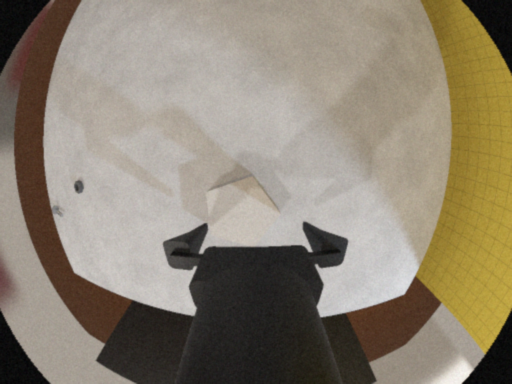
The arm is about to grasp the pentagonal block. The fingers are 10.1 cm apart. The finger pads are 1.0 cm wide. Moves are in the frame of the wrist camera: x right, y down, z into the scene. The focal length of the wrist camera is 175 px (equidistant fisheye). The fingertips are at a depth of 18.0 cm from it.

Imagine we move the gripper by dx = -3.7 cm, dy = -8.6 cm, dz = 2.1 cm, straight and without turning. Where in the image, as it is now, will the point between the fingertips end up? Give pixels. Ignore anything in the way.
(224, 149)

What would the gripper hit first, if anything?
The table
